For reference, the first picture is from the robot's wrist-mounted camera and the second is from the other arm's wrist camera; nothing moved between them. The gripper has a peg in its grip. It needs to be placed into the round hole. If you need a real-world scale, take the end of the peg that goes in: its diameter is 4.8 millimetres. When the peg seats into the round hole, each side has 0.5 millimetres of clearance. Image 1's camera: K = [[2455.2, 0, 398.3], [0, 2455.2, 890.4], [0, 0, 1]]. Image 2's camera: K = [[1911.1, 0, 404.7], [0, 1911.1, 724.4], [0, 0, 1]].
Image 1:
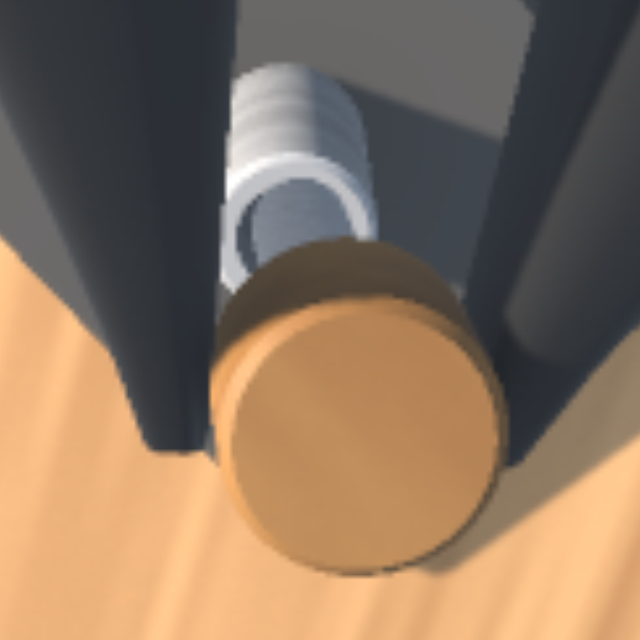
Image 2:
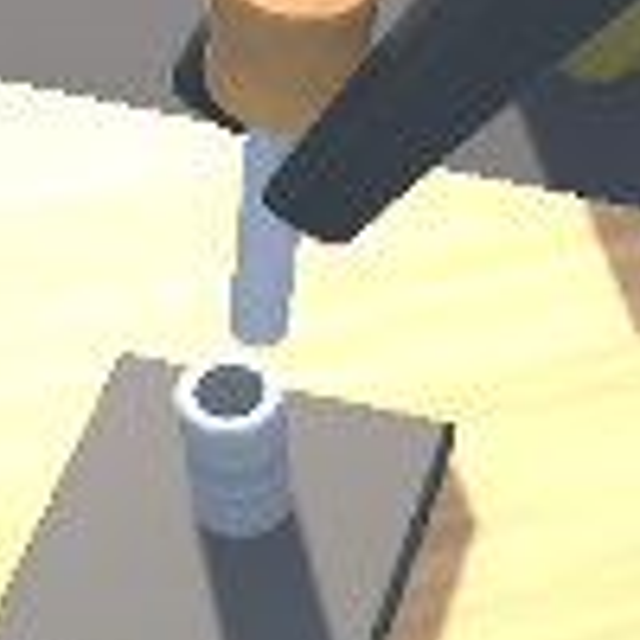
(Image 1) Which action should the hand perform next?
Tilt the peg's back end 3° left and 8° farther from the camera, pivoting on its tip. Shift the peg 3 mm farther from the camera. Then push it straight in.
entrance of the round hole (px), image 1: (292,239)
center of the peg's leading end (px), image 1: (300,227)
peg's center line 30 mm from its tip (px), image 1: (359,427)
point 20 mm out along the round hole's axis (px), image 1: (305,414)
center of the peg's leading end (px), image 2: (258,326)
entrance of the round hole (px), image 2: (229,391)
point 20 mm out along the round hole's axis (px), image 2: (209,203)
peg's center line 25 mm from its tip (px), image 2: (287,59)
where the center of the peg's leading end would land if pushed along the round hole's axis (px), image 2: (262,376)
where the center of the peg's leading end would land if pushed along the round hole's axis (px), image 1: (296,182)
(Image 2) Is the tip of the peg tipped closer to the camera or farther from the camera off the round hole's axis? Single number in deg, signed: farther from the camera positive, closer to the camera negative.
-1
